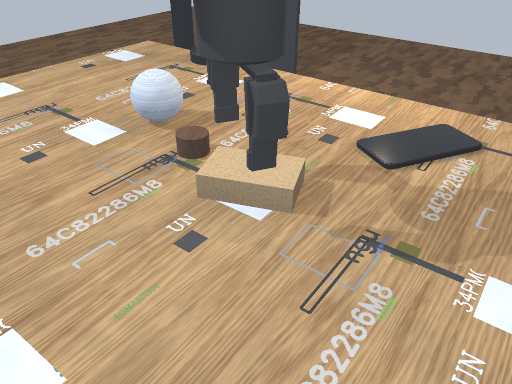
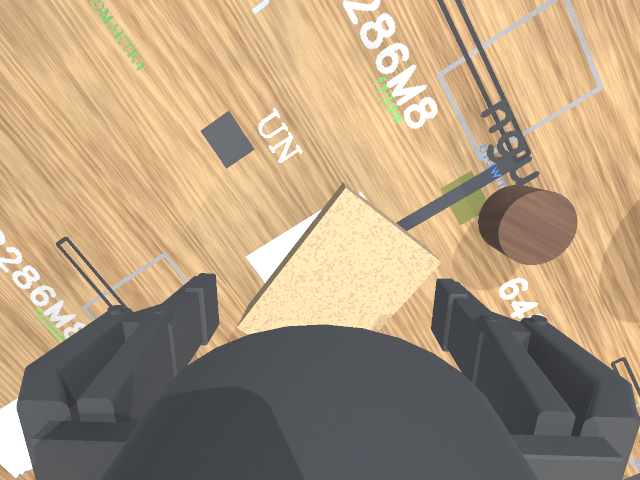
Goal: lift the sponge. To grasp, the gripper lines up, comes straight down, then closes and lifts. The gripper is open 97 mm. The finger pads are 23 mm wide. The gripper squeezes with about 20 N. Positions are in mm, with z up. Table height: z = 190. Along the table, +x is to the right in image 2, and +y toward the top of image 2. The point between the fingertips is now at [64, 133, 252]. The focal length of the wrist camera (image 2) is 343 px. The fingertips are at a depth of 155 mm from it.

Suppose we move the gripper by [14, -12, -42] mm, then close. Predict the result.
A finger hits the sponge on the way in.
